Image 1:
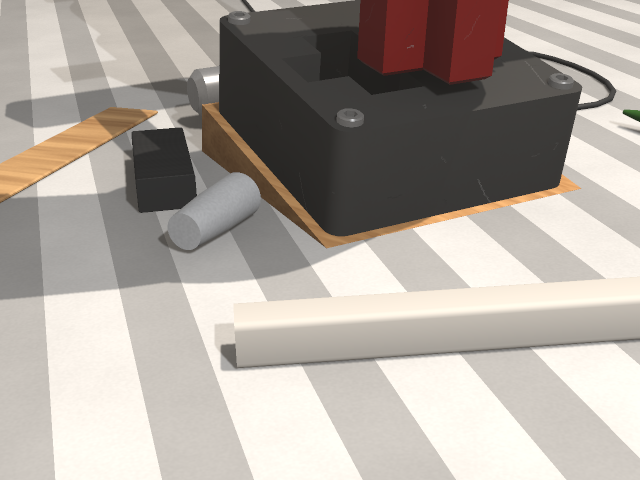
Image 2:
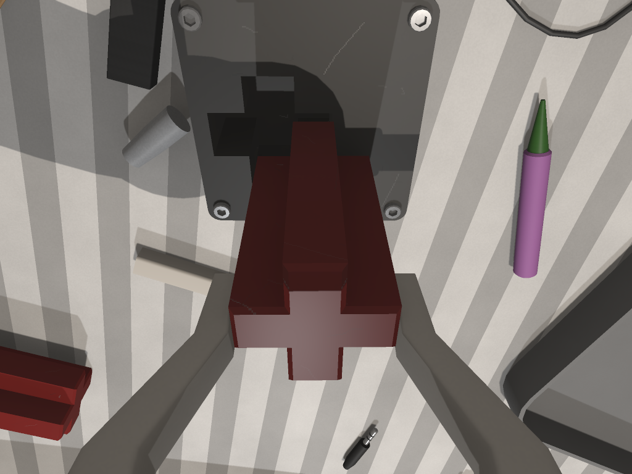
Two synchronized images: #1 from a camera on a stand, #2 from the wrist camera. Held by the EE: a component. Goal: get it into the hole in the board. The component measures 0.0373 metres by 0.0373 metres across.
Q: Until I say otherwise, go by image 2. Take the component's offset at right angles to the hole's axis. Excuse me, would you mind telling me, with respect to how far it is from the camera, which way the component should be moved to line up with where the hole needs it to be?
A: Nearer the camera
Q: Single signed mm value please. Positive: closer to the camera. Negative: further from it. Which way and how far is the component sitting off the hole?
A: -11.0
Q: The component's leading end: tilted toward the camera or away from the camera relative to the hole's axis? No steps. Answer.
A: Away
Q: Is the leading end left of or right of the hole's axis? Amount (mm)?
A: Right, 15.1 mm
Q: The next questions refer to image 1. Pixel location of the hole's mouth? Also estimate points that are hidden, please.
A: [360, 60]
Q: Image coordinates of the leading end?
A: [429, 61]
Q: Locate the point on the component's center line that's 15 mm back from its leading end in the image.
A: [434, 5]
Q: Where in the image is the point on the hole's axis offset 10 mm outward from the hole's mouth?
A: [364, 25]
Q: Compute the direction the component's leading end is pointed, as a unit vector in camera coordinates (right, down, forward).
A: [-0.03, 0.87, 0.48]
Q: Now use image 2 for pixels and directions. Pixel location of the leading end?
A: [313, 171]
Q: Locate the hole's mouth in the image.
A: [271, 135]
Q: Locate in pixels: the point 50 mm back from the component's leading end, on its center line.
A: [314, 264]
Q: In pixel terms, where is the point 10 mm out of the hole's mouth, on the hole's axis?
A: [269, 151]
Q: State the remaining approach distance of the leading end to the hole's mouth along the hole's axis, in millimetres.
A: 2.9 mm
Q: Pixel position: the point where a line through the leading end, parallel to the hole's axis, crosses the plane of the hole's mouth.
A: [313, 166]
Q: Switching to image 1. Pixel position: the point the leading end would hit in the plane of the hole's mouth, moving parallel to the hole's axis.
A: [428, 71]
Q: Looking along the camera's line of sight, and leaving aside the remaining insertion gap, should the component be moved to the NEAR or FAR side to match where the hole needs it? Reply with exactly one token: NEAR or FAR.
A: FAR
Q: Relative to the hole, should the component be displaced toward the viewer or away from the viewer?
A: Away from the viewer
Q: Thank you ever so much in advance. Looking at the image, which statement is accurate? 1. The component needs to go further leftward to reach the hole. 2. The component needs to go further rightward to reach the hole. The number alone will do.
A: 1
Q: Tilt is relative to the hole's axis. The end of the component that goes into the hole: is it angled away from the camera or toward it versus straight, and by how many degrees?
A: Toward the camera, 4°
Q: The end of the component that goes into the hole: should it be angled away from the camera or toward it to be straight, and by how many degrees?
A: Away from the camera, 4°
